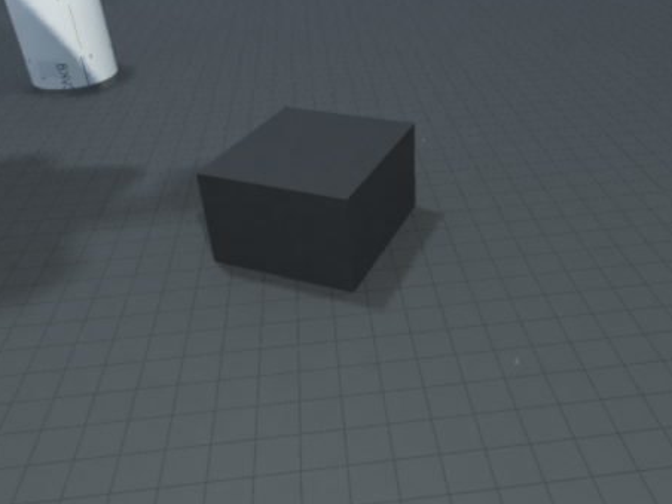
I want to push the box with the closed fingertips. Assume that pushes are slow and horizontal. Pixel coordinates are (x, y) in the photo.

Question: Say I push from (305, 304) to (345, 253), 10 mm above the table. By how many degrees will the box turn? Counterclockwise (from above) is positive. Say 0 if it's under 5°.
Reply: 11
